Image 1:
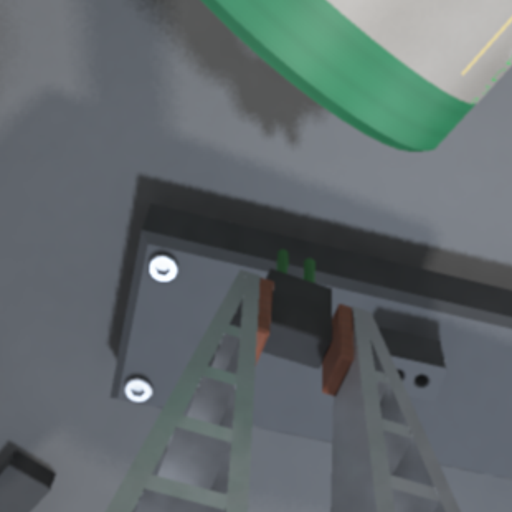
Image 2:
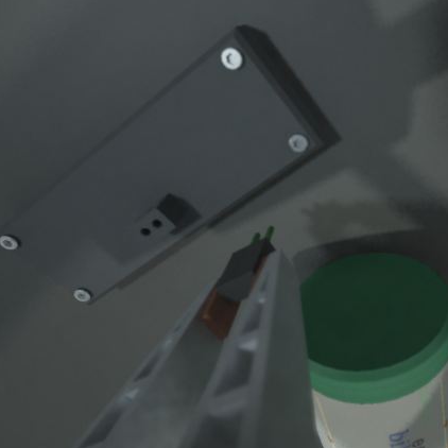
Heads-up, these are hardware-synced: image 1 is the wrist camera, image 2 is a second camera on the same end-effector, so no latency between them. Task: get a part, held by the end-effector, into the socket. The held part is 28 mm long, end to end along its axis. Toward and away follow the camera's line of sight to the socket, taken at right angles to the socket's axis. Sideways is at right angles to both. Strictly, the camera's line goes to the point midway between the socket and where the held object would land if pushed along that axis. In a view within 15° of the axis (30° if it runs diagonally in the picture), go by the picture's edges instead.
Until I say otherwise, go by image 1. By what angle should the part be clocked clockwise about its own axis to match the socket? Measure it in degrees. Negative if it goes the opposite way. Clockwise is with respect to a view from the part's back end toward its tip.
-6.2
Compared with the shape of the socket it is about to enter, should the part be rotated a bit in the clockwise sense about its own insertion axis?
No
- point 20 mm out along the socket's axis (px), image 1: (418, 438)
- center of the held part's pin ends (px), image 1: (296, 258)
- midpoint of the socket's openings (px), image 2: (151, 228)
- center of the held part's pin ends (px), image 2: (264, 231)
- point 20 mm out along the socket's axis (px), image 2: (118, 268)
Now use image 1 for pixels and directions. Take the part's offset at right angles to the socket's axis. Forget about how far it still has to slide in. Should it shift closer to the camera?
No
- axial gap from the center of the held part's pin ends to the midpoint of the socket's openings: 2 mm
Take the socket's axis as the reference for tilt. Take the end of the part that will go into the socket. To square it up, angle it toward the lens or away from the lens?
Away from the lens
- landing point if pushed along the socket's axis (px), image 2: (265, 229)
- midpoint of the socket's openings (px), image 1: (409, 378)
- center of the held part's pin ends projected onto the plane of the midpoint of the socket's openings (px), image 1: (296, 254)
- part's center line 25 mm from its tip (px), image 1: (293, 334)
